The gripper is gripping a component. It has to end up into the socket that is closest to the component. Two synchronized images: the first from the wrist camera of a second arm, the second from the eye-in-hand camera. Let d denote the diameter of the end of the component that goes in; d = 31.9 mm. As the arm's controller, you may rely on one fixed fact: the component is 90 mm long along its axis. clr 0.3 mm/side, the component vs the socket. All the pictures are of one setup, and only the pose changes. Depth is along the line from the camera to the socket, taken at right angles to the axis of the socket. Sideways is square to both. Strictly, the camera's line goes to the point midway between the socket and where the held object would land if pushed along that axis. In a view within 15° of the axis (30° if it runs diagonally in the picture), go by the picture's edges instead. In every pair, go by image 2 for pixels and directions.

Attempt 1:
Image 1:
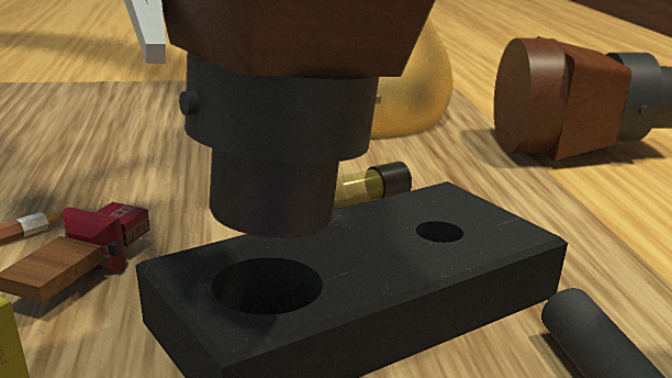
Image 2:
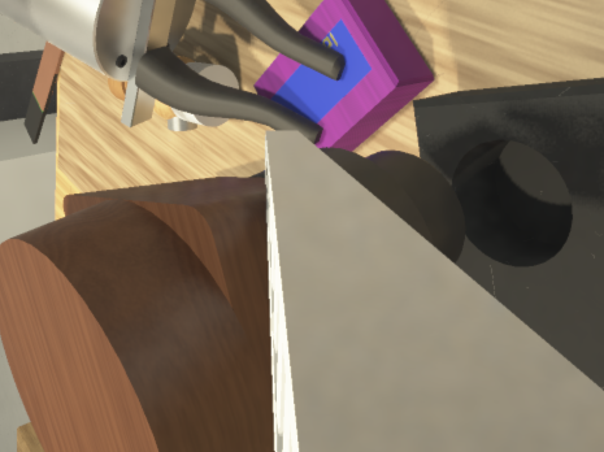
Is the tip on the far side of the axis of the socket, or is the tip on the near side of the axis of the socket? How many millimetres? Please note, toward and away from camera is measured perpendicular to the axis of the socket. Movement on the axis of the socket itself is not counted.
7.2 mm to the far side

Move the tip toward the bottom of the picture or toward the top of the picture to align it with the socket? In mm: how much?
6.4 mm down

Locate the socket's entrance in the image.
(507, 203)

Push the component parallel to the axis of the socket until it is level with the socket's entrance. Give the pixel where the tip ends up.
(473, 188)

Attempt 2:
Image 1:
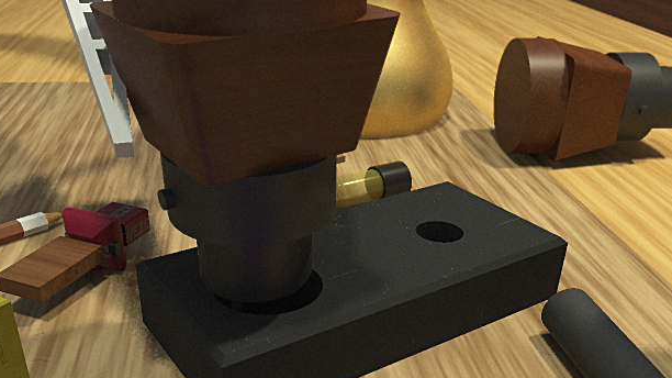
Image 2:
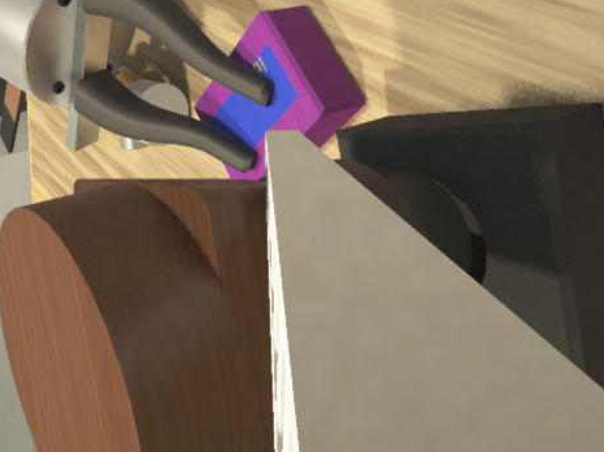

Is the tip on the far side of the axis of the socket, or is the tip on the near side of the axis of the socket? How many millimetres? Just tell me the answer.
2.0 mm to the near side

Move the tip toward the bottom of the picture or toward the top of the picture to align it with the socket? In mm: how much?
2.4 mm down

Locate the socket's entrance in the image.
(426, 240)

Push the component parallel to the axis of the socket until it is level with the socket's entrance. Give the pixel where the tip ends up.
(427, 229)

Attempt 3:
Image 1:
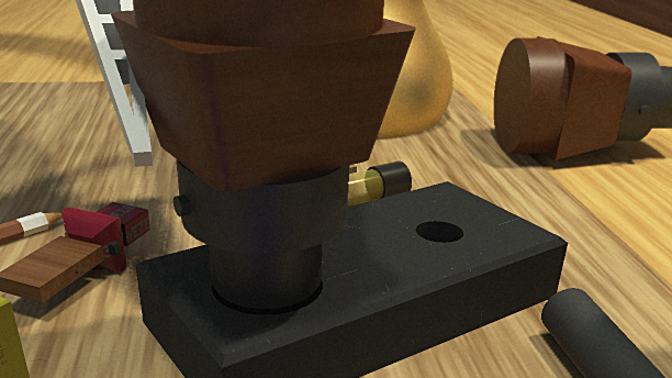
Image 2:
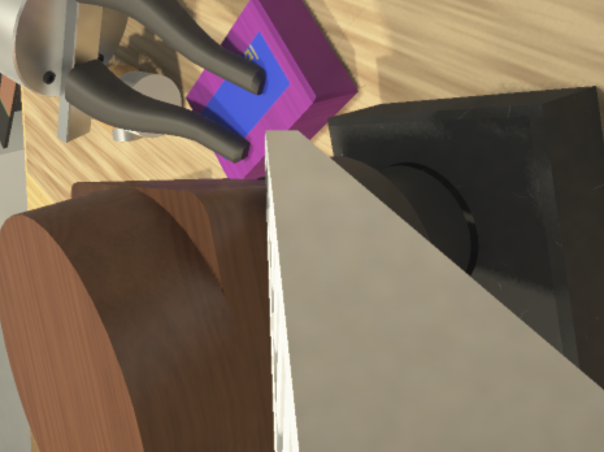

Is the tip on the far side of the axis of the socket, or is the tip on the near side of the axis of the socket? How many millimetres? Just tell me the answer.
0.1 mm to the near side

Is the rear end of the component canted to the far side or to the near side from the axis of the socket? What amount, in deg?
0°

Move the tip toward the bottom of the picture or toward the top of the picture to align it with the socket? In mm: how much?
0.1 mm down

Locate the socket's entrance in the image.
(417, 228)

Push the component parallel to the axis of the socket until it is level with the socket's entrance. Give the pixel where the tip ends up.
(418, 227)

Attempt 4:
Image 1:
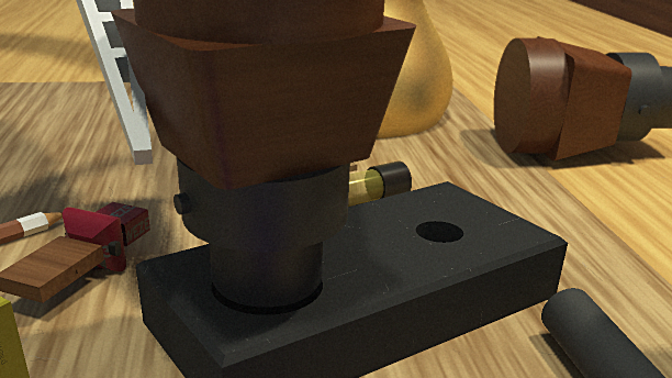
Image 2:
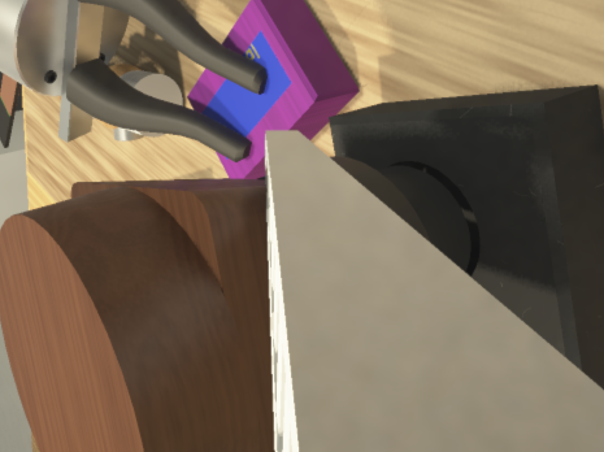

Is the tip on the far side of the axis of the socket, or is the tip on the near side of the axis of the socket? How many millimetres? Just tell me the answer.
0.0 mm

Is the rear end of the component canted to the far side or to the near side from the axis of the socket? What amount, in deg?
0°

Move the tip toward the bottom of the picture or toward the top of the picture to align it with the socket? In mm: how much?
0.0 mm

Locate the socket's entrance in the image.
(419, 227)

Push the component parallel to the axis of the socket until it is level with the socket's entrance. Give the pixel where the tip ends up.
(419, 227)

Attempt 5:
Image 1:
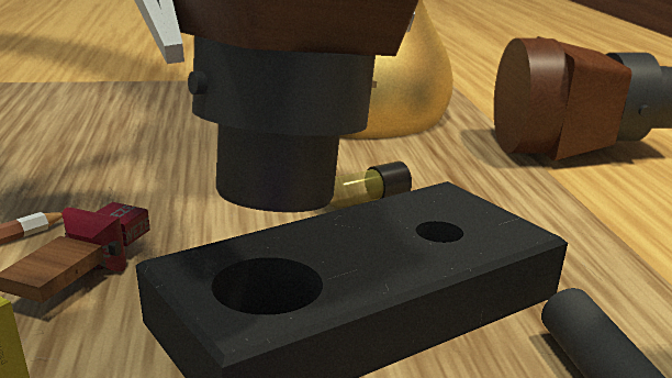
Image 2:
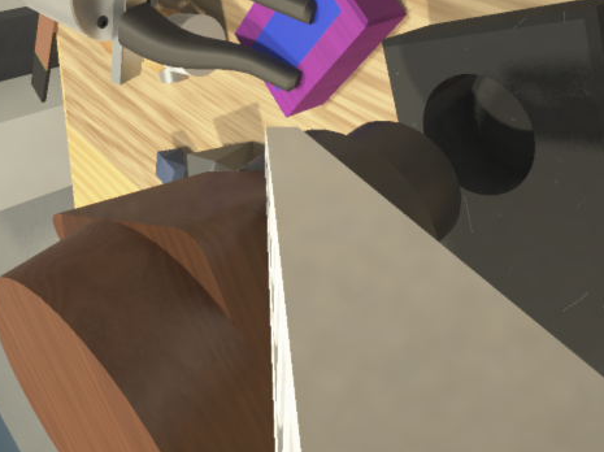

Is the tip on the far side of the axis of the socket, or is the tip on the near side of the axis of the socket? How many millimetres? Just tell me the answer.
1.7 mm to the far side

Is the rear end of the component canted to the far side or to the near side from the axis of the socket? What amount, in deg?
1° to the near side

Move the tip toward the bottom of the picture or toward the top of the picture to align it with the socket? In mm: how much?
1.9 mm up

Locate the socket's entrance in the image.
(474, 135)

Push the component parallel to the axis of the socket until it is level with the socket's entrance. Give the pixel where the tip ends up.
(473, 144)

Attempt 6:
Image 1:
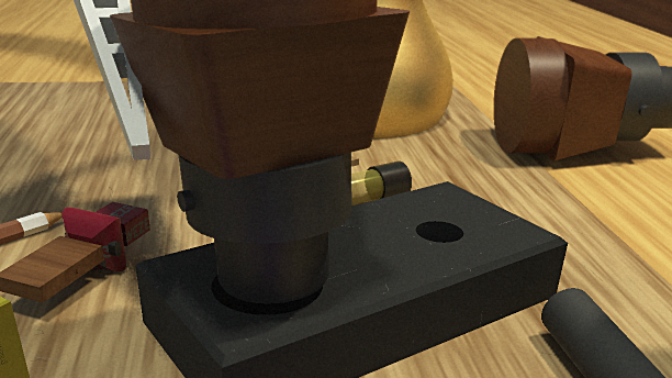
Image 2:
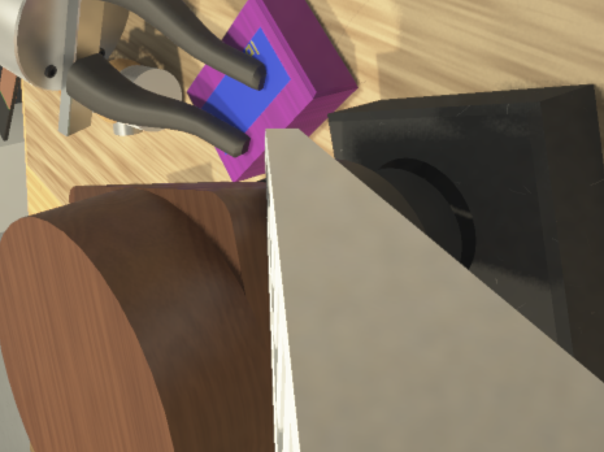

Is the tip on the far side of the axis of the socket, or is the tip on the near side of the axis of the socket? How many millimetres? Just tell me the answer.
2.1 mm to the far side

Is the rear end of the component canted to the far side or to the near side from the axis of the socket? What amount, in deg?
4° to the near side

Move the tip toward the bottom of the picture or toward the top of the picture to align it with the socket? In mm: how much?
0.5 mm up

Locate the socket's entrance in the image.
(416, 223)

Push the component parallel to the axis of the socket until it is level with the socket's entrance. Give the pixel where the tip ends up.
(411, 227)
